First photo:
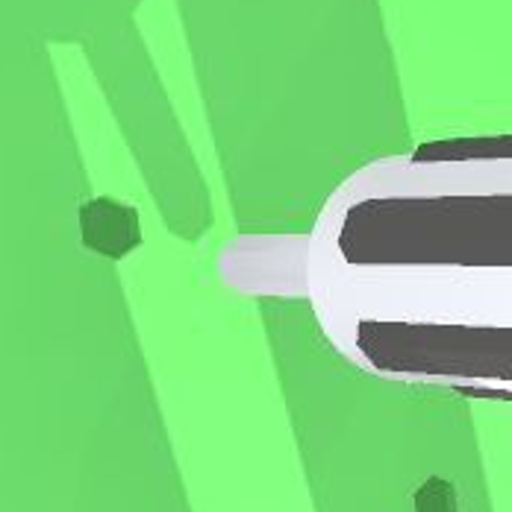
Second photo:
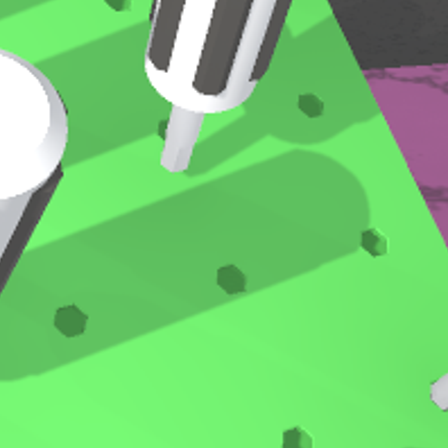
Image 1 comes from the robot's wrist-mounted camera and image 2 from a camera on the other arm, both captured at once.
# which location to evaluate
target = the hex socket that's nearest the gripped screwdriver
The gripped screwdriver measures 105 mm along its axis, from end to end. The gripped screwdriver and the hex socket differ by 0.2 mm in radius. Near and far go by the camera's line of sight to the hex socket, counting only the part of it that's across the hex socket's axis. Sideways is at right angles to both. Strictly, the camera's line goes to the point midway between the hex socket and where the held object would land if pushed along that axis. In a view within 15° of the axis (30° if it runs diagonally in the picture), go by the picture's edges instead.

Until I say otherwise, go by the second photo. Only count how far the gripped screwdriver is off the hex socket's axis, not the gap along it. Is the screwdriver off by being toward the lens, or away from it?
Toward the lens, 10.7 mm.

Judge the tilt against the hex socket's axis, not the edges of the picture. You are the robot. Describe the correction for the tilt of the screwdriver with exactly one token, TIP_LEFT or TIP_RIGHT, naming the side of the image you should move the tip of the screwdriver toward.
TIP_LEFT

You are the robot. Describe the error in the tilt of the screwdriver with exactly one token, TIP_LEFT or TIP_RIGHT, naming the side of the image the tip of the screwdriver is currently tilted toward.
TIP_RIGHT
